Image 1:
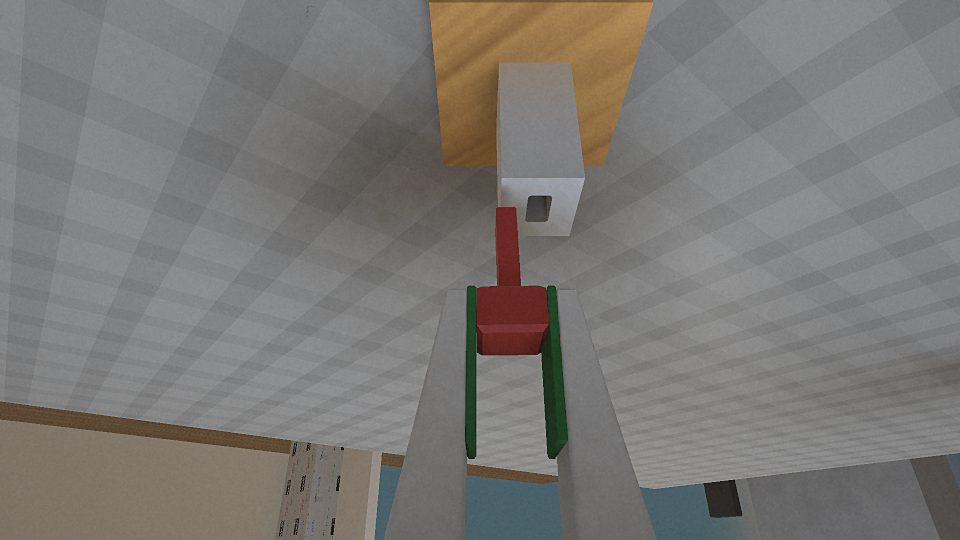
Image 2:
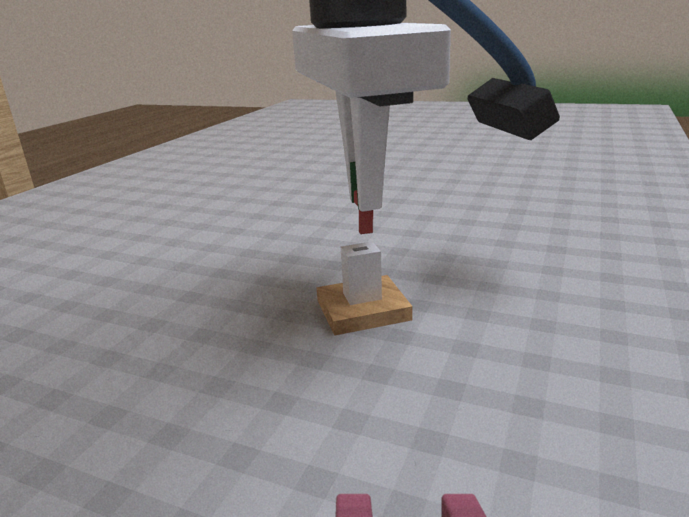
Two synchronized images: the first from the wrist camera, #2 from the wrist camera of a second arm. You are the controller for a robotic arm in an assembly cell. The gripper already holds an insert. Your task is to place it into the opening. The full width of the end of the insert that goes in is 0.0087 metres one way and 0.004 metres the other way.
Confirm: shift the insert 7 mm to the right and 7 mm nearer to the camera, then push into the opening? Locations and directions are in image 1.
No. That move goes the wrong way. Shift the insert 7 mm to the right and 7 mm further from the camera. Then guide it straight in.
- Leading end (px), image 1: (505, 218)
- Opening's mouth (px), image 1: (538, 209)
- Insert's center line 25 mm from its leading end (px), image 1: (510, 331)
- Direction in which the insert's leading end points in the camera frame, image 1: [-0.01, -0.86, 0.52]
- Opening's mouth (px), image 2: (360, 248)
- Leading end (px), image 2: (365, 233)
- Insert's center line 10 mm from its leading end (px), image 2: (365, 218)
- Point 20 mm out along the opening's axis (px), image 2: (359, 219)
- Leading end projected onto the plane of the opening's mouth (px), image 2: (366, 242)
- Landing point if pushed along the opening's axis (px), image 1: (504, 191)
